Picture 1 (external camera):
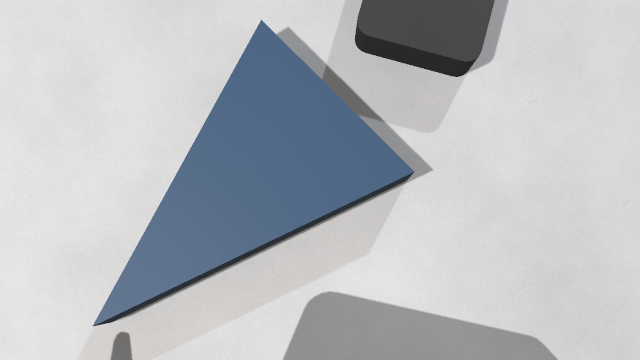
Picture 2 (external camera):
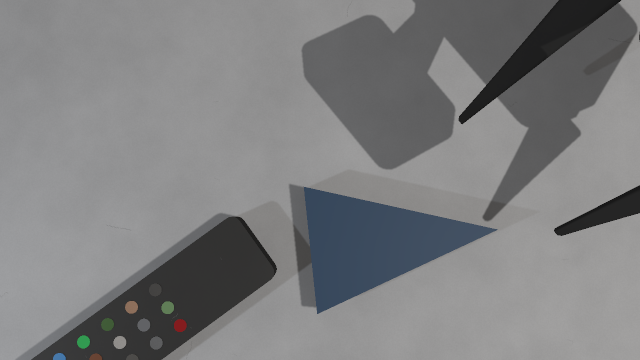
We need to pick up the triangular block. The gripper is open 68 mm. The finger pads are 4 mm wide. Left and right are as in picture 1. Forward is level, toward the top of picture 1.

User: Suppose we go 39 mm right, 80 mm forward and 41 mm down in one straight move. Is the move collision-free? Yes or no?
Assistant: No
